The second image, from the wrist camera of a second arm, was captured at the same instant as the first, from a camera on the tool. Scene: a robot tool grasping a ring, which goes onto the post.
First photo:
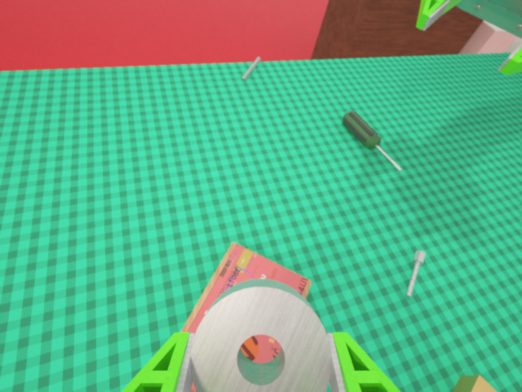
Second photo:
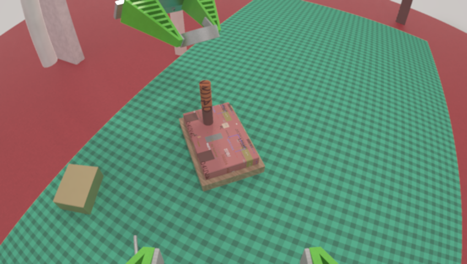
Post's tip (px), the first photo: (245, 347)
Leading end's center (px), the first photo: (261, 341)
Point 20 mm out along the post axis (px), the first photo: (250, 342)
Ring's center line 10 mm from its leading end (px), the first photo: (261, 354)
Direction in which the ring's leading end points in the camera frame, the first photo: [0.00, 0.10, 0.99]
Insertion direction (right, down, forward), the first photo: [-0.15, 0.55, 0.82]
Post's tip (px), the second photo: (204, 83)
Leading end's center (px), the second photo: (199, 42)
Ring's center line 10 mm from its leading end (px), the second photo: (197, 33)
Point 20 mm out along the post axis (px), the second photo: (203, 69)
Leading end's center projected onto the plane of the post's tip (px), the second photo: (203, 82)
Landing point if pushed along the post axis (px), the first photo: (245, 355)
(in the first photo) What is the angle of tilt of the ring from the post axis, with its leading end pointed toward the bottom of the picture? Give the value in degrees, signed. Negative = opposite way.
-28
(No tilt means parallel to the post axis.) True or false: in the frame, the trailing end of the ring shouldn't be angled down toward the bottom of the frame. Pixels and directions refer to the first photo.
True
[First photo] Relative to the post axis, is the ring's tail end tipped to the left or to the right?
Left
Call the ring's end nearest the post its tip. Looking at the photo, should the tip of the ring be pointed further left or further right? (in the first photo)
It should be pointed further left.
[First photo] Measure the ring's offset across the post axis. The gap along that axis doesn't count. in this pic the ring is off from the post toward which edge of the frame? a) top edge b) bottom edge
b
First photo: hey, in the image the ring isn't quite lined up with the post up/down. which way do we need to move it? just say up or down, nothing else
up
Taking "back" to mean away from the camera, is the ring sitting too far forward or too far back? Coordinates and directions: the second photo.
too far back
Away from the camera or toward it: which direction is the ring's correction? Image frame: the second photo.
Toward the camera.
